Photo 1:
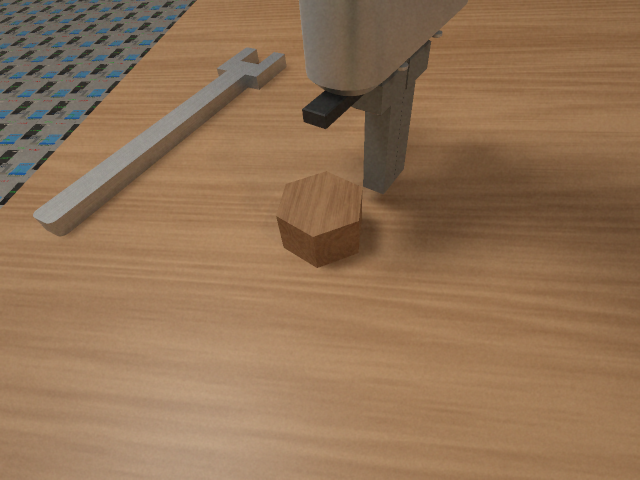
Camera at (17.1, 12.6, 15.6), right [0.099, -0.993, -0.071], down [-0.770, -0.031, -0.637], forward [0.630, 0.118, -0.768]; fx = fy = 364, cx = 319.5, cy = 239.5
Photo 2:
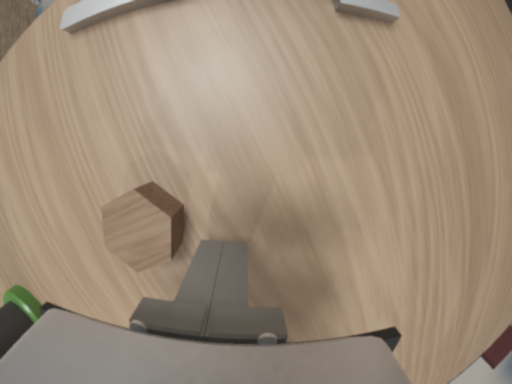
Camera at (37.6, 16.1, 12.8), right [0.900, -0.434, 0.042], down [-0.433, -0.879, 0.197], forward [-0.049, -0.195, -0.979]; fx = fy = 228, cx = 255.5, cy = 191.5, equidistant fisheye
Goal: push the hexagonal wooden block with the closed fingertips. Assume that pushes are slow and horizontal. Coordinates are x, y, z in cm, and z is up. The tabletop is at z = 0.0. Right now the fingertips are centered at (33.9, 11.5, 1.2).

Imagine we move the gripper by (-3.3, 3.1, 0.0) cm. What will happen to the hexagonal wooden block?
It slides along with almost no turn.
